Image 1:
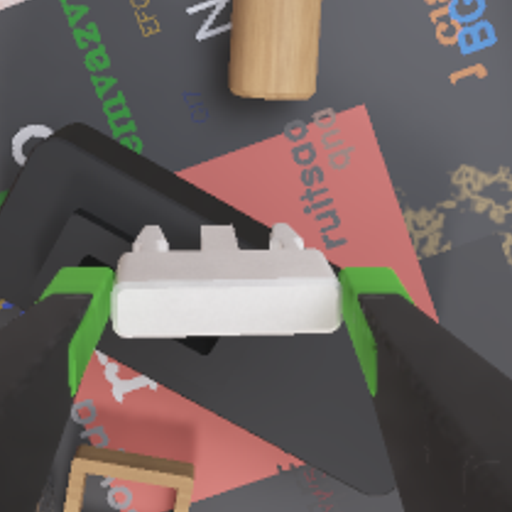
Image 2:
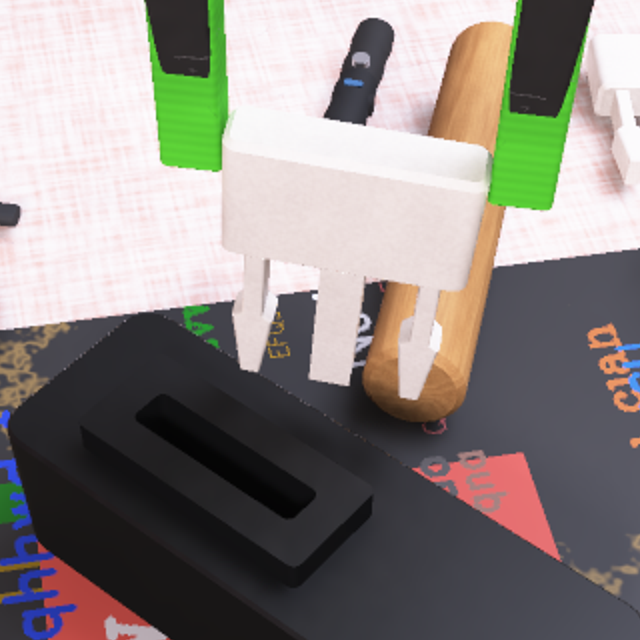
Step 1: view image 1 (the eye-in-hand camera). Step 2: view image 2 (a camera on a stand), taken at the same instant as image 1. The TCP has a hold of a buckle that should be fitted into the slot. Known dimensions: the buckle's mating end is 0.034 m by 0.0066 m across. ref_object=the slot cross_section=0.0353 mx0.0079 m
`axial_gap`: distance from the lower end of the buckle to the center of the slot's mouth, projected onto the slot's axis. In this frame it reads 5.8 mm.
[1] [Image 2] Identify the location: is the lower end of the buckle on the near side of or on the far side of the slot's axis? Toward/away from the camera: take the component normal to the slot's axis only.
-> Far side
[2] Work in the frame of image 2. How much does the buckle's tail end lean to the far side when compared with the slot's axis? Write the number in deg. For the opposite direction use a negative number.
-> -2
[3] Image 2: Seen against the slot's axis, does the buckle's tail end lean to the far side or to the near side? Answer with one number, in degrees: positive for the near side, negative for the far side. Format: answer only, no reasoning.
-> +2
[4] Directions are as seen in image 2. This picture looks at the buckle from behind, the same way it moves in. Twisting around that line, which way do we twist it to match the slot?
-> Clockwise.
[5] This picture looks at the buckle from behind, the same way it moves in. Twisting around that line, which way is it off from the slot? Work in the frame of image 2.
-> Counterclockwise.
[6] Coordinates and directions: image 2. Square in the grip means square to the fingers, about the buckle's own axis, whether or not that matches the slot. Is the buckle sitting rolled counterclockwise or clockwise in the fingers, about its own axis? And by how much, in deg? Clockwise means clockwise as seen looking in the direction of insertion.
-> 0 degrees
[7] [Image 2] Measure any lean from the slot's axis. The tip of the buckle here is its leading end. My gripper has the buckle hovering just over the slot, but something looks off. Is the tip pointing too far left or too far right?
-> Too far left.
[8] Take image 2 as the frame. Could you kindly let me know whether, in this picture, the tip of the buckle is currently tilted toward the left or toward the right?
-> The tip is tilted toward the left.
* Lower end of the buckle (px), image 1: x=216, y=239
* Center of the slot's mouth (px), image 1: x=147, y=305
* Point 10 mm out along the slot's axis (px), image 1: x=142, y=320
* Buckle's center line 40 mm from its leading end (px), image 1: x=226, y=298
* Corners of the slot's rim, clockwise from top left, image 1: x=85, y=252, x=224, y=328, x=207, y=357, x=68, y=282
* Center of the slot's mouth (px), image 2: x=223, y=454
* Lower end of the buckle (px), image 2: x=331, y=370
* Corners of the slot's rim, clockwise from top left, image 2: x=130, y=417, x=162, y=391, x=320, y=493, x=289, y=522
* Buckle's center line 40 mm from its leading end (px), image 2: x=355, y=177
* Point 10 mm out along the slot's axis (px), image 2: x=221, y=413
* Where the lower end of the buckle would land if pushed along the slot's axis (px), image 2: x=330, y=394
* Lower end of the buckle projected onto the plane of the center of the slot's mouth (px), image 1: x=217, y=233
